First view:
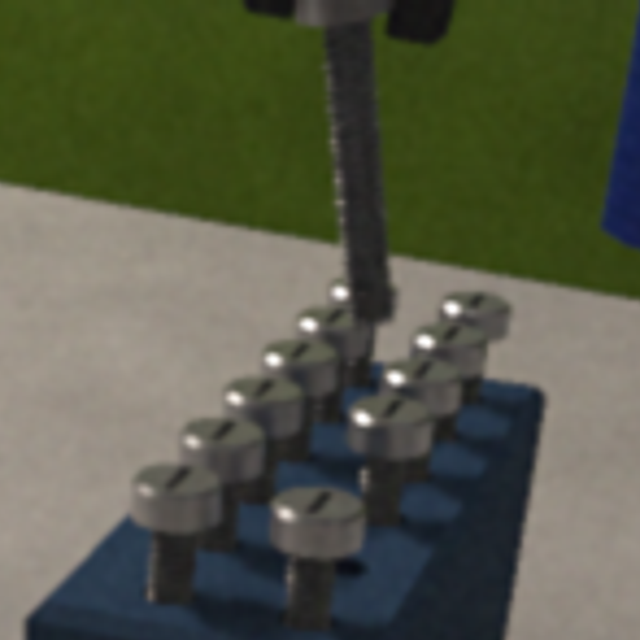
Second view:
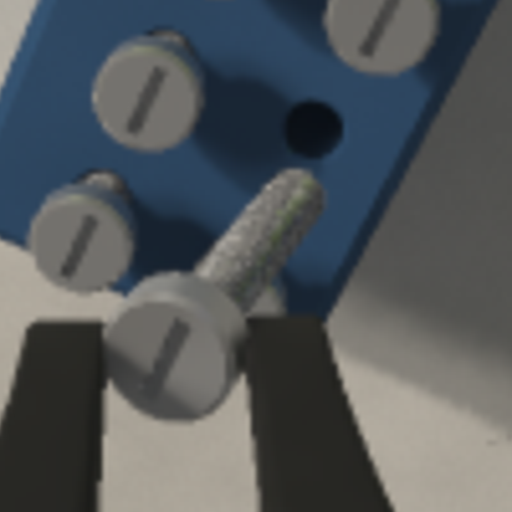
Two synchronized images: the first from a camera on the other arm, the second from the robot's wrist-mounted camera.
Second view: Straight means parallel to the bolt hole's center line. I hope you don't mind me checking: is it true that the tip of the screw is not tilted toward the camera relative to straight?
No
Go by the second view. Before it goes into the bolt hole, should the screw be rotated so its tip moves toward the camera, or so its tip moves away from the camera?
It should be rotated so its tip moves away from the camera.
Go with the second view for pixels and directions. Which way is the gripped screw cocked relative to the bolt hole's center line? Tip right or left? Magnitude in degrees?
11 degrees right
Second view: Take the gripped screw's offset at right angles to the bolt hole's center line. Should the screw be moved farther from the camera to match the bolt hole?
Yes
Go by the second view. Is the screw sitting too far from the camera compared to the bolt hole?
No
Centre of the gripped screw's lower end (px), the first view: (370, 318)
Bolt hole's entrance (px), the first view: (345, 565)
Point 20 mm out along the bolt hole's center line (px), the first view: (361, 415)
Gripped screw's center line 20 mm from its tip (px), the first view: (356, 148)
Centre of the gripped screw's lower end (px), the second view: (297, 196)
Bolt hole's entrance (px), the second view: (313, 131)
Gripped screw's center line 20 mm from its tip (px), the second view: (236, 272)
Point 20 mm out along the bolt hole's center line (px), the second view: (300, 191)
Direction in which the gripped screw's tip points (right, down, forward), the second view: [0.31, -0.40, 0.86]
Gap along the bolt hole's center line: 31.0 mm
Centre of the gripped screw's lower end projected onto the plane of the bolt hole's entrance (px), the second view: (317, 102)
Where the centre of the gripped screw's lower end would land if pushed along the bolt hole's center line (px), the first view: (343, 554)
